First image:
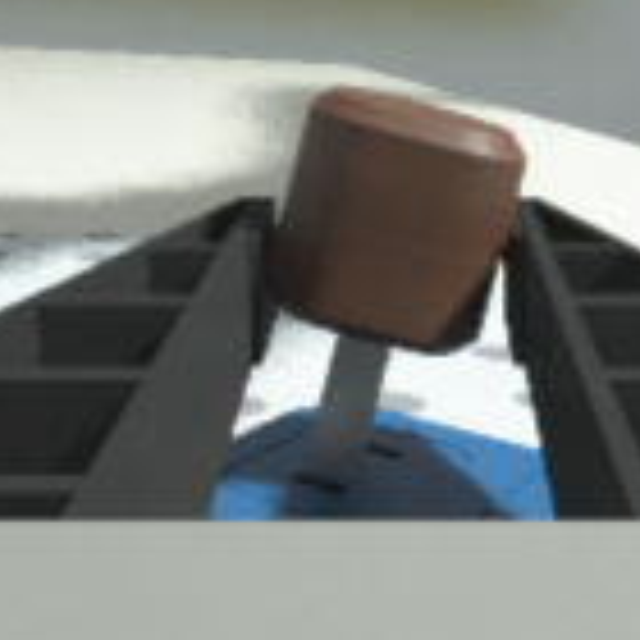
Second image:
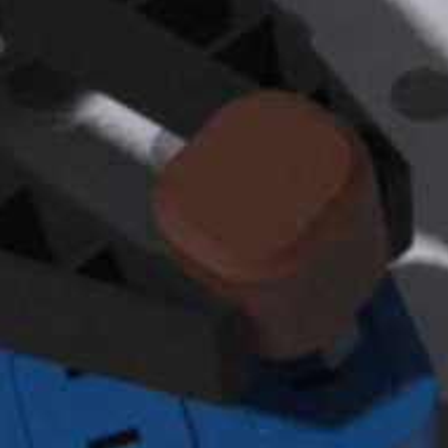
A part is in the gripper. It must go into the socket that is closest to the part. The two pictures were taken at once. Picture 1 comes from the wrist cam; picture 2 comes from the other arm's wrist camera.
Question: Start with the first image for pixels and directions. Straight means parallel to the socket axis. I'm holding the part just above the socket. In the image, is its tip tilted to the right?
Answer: No
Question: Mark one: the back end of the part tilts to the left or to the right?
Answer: right
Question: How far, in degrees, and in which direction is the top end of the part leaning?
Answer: 11° to the right
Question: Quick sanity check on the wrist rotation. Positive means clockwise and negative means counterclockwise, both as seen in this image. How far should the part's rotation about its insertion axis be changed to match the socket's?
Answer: 29°
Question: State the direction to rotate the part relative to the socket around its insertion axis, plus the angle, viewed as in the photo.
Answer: clockwise, 29°
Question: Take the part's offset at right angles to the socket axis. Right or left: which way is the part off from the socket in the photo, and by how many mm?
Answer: Left, 2 mm
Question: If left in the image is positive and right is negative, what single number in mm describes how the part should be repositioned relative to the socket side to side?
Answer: -2 mm
